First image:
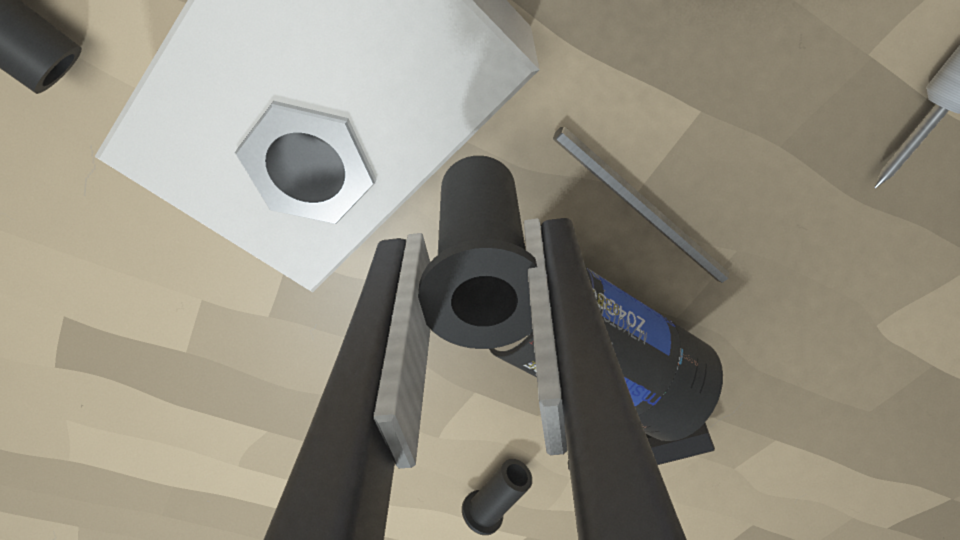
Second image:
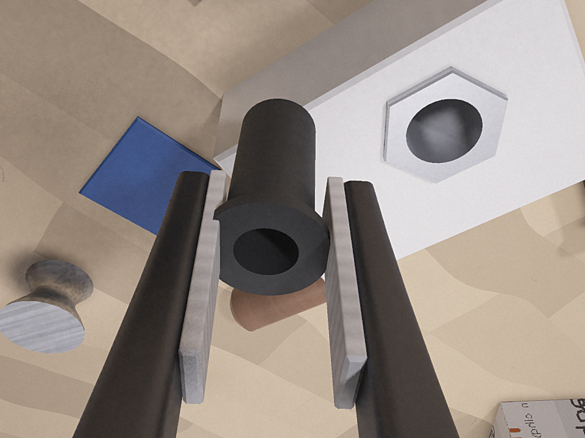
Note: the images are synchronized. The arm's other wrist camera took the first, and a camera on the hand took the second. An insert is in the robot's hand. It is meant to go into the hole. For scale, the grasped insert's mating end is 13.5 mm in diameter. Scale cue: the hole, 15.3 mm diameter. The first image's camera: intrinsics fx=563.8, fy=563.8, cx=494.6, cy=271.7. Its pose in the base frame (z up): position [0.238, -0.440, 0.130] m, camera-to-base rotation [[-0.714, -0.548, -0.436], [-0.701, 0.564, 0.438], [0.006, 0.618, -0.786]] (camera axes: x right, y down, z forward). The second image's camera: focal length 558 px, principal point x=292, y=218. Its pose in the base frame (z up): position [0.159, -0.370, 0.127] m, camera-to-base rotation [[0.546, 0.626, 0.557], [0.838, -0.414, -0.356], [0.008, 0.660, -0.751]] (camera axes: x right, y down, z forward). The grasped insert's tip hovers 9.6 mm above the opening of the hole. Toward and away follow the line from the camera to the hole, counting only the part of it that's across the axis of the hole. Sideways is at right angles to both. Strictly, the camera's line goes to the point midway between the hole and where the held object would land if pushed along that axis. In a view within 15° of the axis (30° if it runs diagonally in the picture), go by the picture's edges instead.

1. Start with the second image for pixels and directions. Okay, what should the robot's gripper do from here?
Swing the insert's back end 2° right, pivoting on its tip. Shift the insert 30.6 mm right and 14.4 mm away from the camera. Then guide it straight in.
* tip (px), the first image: x=478, y=189
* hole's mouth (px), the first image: x=305, y=169
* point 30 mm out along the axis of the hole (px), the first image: x=255, y=262
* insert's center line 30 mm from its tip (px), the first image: x=484, y=296
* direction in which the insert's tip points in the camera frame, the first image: [-0.05, -0.61, 0.79]
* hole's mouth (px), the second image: x=444, y=132
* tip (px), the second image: x=278, y=131
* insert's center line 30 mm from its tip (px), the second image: x=266, y=246
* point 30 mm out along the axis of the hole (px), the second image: x=483, y=233
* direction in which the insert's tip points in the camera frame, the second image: [0.04, -0.66, 0.75]
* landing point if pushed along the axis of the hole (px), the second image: x=279, y=104
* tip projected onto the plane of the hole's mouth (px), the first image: x=479, y=164

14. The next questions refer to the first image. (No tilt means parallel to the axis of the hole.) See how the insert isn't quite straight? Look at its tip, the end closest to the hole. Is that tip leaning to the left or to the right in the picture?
Left

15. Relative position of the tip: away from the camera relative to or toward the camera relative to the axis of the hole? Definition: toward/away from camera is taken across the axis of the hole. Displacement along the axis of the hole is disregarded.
toward

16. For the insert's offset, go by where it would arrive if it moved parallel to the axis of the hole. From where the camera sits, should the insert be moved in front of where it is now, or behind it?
behind
